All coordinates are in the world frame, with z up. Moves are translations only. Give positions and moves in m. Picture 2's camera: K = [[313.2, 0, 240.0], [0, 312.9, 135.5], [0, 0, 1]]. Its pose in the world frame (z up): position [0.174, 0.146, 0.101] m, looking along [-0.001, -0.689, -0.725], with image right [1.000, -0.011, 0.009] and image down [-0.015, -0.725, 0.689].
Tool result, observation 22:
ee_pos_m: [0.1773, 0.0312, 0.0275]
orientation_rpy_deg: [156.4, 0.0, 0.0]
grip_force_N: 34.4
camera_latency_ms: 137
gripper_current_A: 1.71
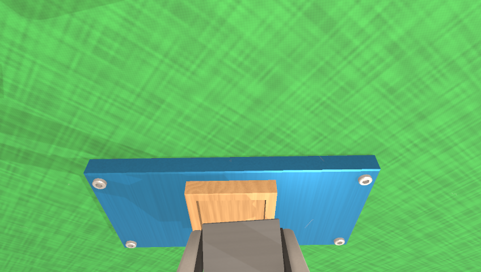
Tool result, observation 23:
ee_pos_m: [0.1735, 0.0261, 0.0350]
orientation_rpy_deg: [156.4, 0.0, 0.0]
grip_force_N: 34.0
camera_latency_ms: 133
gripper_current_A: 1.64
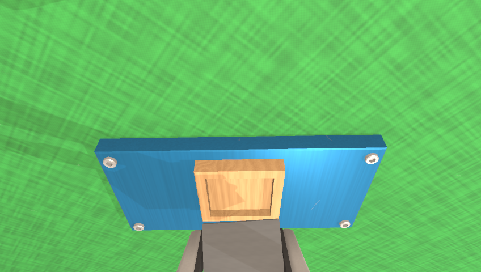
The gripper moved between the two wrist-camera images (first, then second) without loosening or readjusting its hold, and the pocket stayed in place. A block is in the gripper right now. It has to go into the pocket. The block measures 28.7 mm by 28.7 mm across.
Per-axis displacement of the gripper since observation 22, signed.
[-0.0038, -0.0051, 0.0075]
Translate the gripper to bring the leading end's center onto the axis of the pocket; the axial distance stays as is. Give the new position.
[0.1734, 0.0214, 0.0350]
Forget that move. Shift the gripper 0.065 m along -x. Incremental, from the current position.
[-0.0650, 0.0000, 0.0000]
